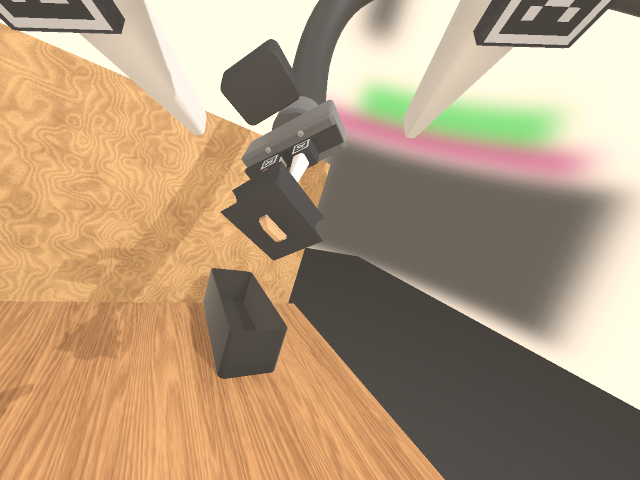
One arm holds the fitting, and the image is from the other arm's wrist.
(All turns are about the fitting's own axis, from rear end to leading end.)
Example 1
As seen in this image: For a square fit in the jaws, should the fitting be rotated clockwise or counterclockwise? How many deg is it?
clockwise, 4.8°
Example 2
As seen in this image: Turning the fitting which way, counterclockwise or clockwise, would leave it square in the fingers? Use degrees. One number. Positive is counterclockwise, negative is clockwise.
-4.8
